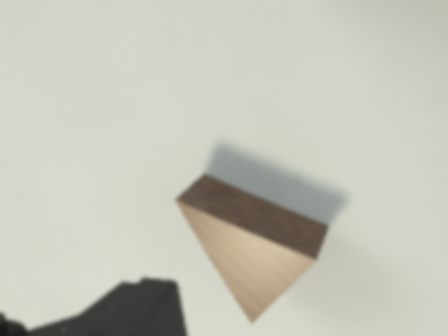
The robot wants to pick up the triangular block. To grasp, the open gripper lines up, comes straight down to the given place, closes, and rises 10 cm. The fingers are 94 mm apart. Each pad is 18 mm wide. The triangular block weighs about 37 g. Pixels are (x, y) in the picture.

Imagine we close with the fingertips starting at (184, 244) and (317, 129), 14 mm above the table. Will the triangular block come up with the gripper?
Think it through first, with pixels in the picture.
Way in: clear.
The fingers overlap it by 26 mm from their tips.
Width at the pads: 20 mm
Once gripped, the pads press on it about 20° from head-on.
Weight: about 37 g
Center of mass: (257, 245), 22 mm horizontally from the middle of where it's gripped
The pads can hold that.
Answer: Yes
